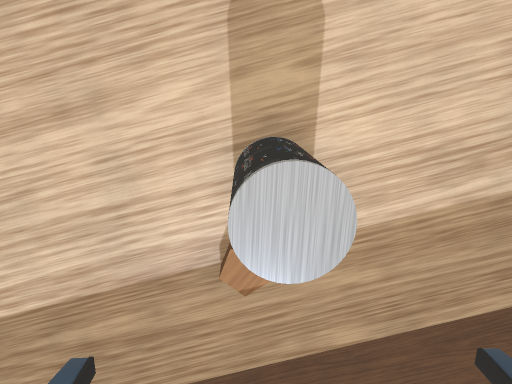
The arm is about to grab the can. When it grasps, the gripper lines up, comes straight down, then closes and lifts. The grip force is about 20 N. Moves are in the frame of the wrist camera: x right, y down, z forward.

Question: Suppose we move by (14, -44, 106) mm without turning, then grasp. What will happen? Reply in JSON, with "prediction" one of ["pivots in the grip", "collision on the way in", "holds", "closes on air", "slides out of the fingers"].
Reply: {"prediction": "holds"}

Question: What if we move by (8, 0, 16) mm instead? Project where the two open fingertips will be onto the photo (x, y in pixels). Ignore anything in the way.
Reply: (141, 340) and (468, 333)
